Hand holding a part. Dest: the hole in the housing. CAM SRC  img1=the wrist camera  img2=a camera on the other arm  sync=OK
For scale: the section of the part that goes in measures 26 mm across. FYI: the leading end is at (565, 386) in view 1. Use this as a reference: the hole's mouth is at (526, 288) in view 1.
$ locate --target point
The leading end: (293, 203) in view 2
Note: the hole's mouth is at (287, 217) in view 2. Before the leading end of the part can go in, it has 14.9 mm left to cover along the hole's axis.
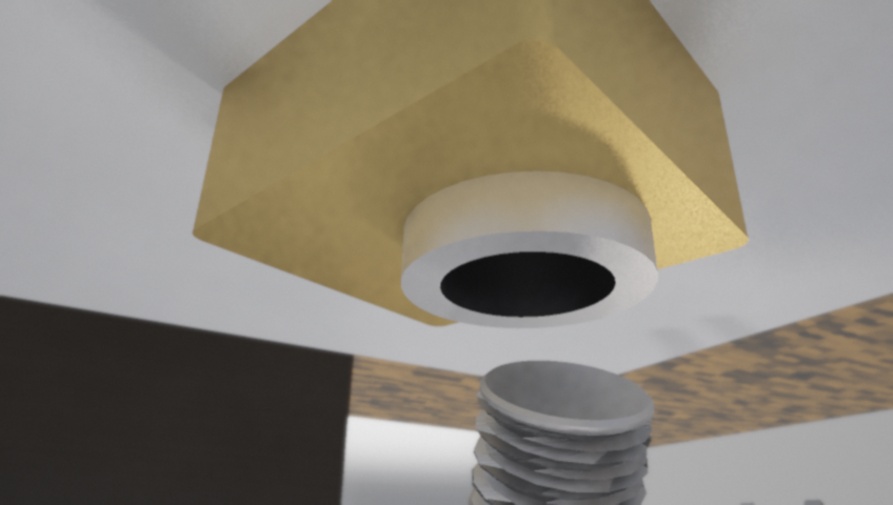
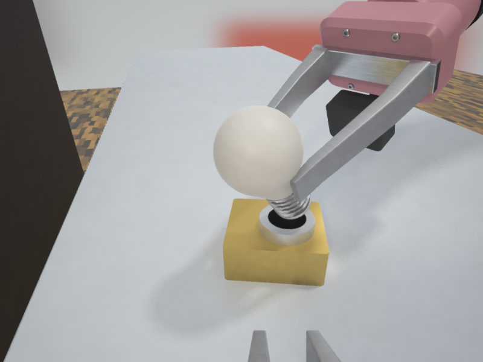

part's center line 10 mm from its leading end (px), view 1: (559, 450)
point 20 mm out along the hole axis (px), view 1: (531, 419)
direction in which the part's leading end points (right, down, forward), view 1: [0.07, -0.99, -0.16]
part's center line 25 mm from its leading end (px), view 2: (279, 182)
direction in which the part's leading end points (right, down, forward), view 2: [0.45, 0.55, 0.71]
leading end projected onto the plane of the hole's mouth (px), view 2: (291, 221)
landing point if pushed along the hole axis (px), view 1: (559, 291)

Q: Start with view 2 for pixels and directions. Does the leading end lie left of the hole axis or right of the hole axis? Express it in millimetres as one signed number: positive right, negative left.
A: 4

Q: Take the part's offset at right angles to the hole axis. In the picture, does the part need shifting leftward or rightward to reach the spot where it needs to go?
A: It needs shifting leftward.

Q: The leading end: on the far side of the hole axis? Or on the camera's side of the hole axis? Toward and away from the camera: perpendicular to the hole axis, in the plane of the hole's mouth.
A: camera's side

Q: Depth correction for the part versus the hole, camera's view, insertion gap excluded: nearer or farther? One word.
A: farther

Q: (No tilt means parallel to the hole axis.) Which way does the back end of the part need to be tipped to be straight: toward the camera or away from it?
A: The back end needs to be tipped away from the camera.

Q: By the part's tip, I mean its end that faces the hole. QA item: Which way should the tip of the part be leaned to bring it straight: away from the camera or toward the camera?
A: The tip should be leaned 27° toward the camera.
